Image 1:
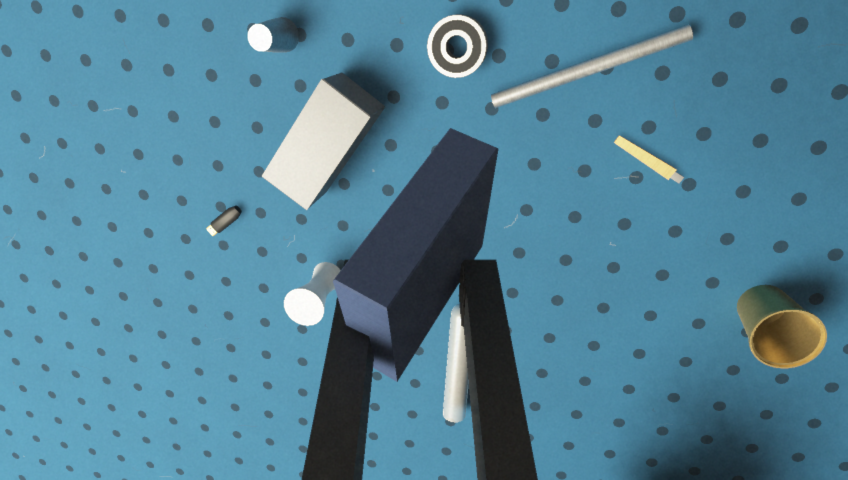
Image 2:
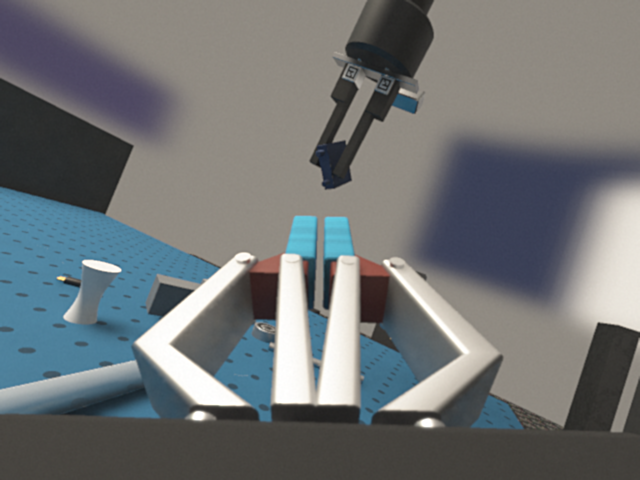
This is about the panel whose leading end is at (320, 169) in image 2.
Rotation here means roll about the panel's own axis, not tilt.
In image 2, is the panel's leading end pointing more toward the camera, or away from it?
toward
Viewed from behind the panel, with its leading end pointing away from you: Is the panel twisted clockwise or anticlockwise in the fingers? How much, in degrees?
31° clockwise
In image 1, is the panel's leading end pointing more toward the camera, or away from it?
away
